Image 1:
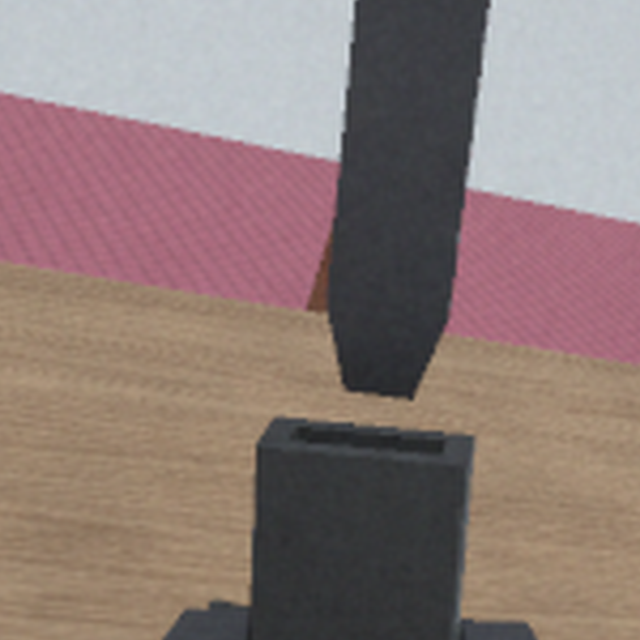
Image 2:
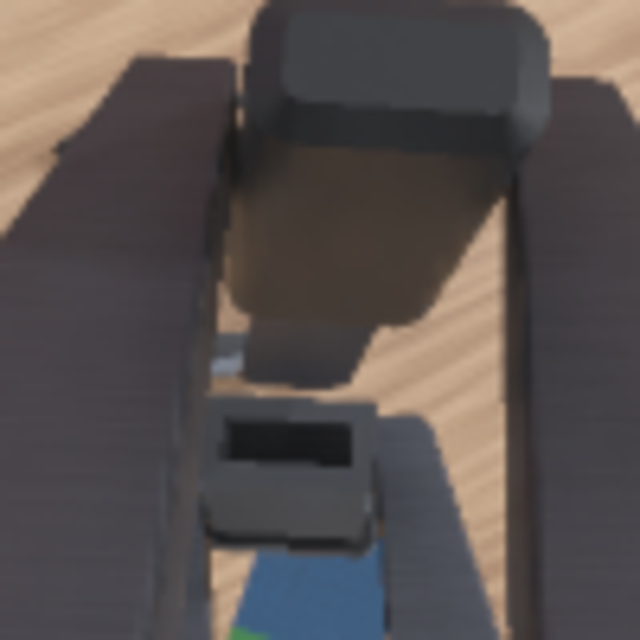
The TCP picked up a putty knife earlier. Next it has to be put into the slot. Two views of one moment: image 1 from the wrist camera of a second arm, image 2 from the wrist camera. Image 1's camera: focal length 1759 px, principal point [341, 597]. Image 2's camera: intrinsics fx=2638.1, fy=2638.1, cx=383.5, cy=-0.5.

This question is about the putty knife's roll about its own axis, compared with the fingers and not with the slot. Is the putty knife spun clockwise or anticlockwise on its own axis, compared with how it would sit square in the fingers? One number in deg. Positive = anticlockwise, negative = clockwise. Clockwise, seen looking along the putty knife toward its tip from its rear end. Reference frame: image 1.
-0.1
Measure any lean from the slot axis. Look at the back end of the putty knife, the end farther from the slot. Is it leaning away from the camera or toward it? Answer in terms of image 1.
Toward it
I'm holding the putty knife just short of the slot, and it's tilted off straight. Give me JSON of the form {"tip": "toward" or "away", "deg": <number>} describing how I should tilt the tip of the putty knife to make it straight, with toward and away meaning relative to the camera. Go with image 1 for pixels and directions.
{"tip": "toward", "deg": 2.7}
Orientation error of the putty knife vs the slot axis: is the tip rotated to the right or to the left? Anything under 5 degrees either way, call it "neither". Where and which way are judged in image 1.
neither
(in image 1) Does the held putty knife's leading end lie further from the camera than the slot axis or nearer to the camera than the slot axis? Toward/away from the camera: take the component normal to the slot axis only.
Further
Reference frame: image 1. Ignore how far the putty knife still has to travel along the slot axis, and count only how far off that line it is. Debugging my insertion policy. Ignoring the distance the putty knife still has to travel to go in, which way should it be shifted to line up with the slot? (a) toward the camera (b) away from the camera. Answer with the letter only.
a
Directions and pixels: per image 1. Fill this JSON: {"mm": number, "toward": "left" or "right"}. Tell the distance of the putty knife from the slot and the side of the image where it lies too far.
{"mm": 0.7, "toward": "right"}
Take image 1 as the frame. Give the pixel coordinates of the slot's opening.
[367, 440]
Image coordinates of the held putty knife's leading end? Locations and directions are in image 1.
[378, 394]
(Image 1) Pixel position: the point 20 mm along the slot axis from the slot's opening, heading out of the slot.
[381, 217]
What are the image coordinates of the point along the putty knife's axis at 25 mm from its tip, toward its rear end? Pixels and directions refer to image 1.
[409, 119]
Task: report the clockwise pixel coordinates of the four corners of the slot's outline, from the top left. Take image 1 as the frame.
[296, 426], [446, 440], [441, 455], [287, 440]
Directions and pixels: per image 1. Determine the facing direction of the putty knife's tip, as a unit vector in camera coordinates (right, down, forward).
[-0.10, 0.90, 0.42]
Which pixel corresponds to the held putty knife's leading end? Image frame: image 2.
[291, 384]
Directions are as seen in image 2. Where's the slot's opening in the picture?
[287, 442]
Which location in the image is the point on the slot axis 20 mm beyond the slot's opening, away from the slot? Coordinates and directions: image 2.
[286, 412]
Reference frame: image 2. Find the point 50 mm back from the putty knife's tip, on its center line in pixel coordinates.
[315, 313]
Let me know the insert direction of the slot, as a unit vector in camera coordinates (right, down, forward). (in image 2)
[-0.03, 0.31, 0.95]
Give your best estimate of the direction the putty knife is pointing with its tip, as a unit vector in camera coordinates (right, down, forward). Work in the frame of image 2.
[-0.08, 0.26, 0.96]
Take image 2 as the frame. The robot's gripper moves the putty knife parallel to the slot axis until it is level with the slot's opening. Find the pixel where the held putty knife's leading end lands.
[291, 388]
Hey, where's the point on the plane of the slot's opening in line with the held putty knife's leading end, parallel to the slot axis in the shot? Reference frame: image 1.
[376, 422]
